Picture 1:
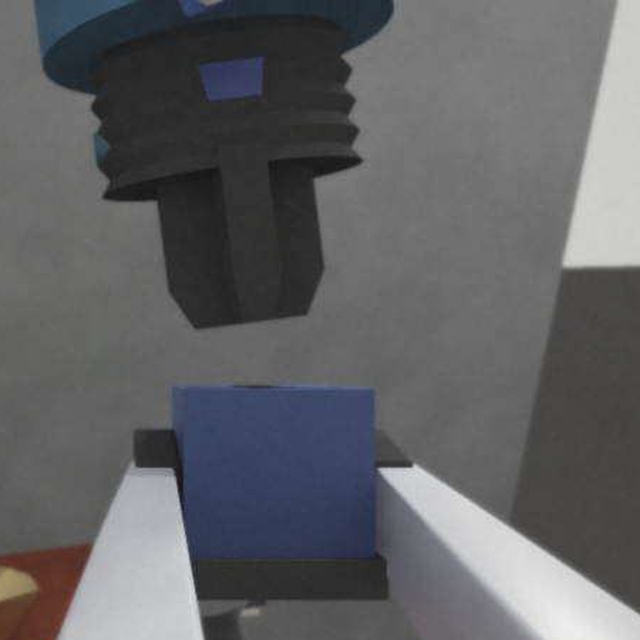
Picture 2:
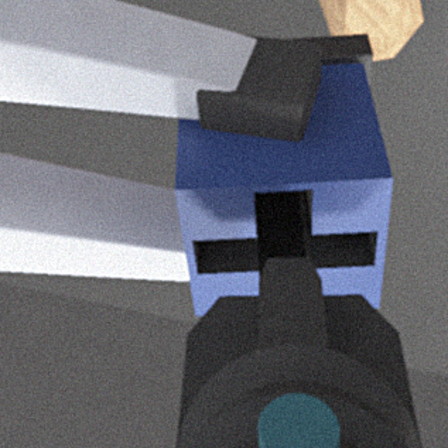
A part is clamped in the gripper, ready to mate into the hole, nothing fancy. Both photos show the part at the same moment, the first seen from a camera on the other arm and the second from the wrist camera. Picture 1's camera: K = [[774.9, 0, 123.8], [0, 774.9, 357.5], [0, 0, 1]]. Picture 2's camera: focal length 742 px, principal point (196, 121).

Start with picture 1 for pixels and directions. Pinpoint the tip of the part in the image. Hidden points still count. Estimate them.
(249, 322)
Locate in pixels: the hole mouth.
(262, 386)
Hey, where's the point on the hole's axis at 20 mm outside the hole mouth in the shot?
(261, 268)
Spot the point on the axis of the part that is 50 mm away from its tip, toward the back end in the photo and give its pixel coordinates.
(212, 25)
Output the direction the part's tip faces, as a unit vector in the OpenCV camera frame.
[0.13, 0.99, 0.02]
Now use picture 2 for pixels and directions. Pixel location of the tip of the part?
(290, 308)
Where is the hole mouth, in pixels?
(284, 253)
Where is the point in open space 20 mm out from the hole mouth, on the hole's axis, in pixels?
(296, 381)
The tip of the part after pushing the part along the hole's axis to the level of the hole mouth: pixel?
(284, 244)
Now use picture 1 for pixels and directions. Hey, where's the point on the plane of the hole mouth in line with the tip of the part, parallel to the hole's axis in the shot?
(250, 386)
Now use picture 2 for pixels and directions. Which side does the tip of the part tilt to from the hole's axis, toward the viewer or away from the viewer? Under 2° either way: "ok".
away
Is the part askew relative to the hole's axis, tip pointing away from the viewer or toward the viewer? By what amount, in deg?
away, 8°
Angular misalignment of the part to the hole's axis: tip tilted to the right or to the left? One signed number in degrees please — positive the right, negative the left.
2
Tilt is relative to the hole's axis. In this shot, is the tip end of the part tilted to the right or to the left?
It's tilted to the right.
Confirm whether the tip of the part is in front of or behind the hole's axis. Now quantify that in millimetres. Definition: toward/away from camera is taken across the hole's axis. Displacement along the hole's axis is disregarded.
in front, 2 mm
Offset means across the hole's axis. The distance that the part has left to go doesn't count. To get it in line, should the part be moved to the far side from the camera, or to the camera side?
To the far side from the camera, 2 mm.
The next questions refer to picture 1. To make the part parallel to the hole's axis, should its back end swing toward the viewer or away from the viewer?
away
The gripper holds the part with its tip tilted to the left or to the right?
The tip is tilted to the right.
